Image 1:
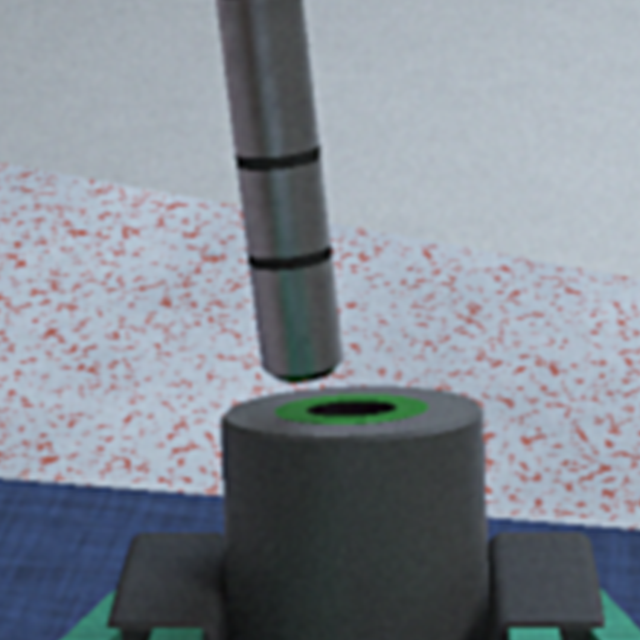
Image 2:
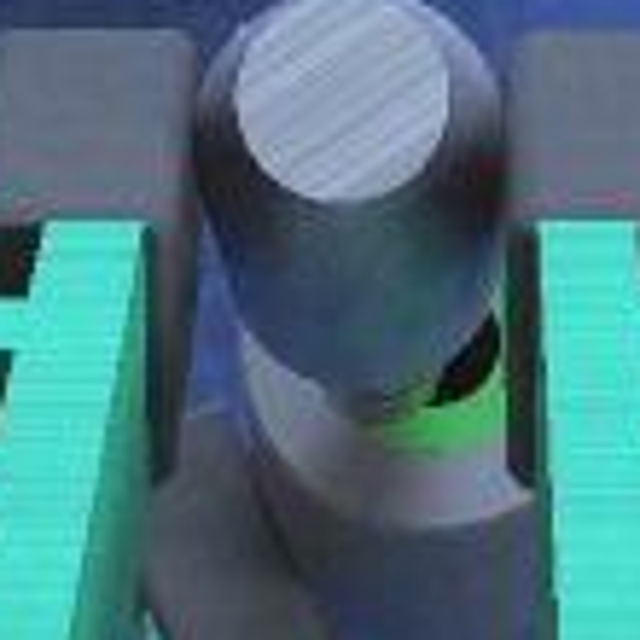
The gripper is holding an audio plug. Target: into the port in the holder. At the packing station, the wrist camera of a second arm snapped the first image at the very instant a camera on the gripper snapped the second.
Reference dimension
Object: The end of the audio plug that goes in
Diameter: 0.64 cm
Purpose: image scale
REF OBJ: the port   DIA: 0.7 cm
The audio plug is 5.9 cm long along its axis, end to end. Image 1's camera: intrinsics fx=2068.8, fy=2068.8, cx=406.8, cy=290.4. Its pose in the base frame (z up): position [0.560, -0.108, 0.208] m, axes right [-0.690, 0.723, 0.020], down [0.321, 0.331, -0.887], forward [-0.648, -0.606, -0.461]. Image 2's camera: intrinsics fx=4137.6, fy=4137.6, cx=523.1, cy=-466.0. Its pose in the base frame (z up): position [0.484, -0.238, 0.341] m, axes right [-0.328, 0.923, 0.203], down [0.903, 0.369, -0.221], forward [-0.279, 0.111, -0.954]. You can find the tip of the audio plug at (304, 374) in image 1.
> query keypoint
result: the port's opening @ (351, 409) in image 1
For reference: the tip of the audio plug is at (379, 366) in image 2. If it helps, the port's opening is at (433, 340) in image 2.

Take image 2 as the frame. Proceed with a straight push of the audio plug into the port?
Not yet. Tilt the audio plug's tail end 9 degrees away from the camera, pivoting on its tip. Shift the audio plug 2.8 mm right and 2.3 mm away from the camera. Then push it straight in.
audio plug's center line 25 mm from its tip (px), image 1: (265, 46)
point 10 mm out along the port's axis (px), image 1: (347, 279)
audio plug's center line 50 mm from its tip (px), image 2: (350, 150)
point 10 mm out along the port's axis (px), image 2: (432, 275)
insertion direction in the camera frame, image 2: [-0.02, 0.49, 0.87]
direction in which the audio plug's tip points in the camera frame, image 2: [-0.01, 0.36, 0.93]
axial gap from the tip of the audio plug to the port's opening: 3.0 mm
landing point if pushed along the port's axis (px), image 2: (380, 385)
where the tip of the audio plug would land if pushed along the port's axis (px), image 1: (305, 412)
